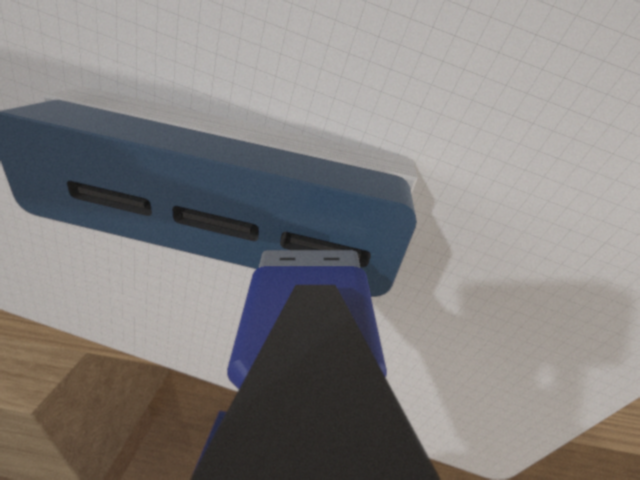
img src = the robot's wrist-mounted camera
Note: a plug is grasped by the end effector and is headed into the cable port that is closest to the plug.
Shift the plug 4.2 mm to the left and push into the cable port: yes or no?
No. That move goes the wrong way. Swing the plug's rear end 9.0° to the left and 2.6° further from the camera, pivoting on its tip. Twist it 9.9° clockwise, as seen from its rear end. Move the plug 4.2 mm to the right. Then push it straight in.
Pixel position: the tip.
(309, 258)
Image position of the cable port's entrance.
(324, 249)
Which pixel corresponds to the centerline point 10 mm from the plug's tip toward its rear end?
(309, 277)
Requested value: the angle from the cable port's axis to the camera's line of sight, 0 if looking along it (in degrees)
34.7°
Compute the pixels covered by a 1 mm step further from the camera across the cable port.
2.3
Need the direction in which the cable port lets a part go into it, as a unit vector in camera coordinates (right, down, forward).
[0.16, -0.51, 0.84]
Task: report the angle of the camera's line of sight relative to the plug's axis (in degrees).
35.0°
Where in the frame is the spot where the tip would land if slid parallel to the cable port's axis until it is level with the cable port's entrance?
(313, 246)
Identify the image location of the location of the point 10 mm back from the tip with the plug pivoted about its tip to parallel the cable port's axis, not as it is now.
(304, 277)
